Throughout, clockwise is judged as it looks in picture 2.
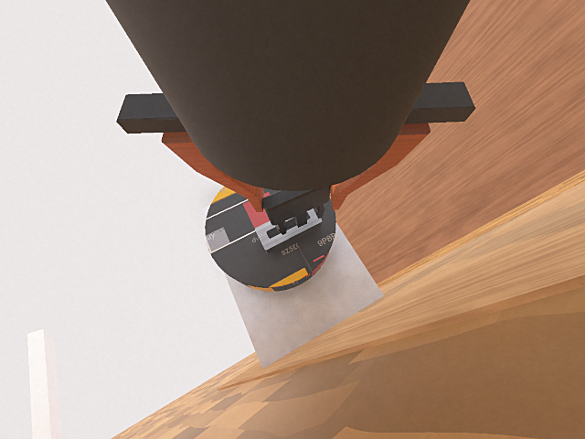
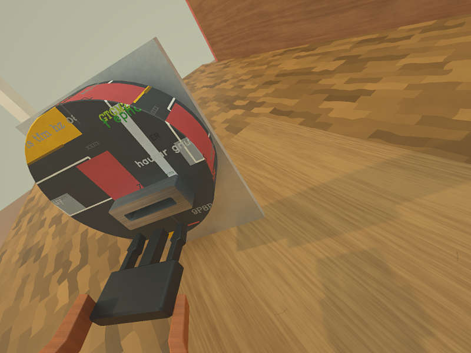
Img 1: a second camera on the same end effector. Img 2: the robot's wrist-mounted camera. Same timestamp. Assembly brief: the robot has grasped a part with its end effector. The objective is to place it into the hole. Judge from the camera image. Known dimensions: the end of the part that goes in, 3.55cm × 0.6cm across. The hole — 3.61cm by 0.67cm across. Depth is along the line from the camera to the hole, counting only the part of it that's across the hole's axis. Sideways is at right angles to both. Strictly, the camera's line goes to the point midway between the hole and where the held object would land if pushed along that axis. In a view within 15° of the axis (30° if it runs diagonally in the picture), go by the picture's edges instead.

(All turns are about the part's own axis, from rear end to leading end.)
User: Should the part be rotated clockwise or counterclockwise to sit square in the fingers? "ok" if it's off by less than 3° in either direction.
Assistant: clockwise

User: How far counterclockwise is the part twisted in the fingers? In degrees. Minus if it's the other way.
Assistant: +23
